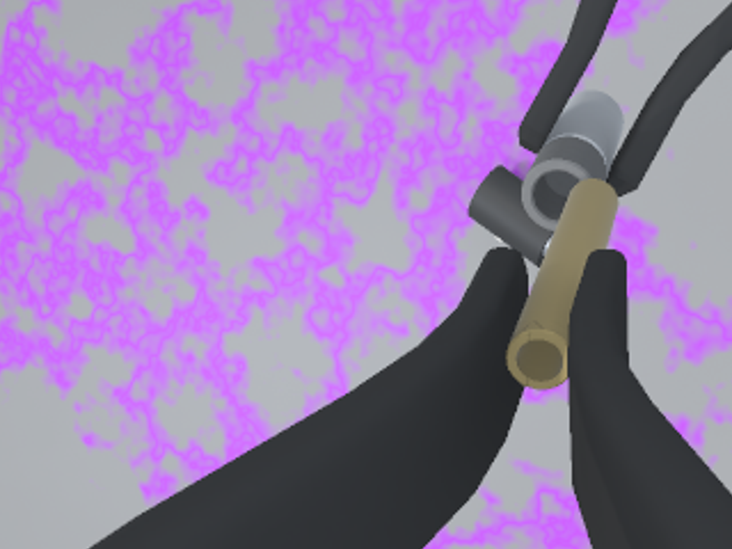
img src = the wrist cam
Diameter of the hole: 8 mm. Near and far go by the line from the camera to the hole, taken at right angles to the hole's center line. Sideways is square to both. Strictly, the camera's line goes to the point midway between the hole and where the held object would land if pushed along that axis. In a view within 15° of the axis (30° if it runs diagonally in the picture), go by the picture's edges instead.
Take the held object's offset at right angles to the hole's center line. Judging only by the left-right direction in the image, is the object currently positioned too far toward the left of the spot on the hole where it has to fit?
No
